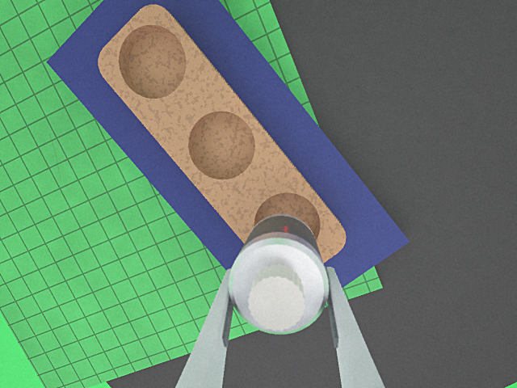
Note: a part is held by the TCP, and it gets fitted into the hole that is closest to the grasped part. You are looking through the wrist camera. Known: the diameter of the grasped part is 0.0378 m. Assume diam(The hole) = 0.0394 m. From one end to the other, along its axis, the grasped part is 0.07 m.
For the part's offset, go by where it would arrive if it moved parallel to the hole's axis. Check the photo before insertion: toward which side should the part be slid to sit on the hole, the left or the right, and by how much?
The right, 3 mm
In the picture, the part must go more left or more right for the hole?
More right
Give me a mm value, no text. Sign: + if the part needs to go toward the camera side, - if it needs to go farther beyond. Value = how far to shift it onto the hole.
8
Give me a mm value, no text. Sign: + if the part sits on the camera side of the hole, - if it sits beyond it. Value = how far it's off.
-8
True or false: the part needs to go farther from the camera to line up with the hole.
False
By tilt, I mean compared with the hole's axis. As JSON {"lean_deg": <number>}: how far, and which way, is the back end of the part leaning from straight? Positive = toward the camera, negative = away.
{"lean_deg": 4}
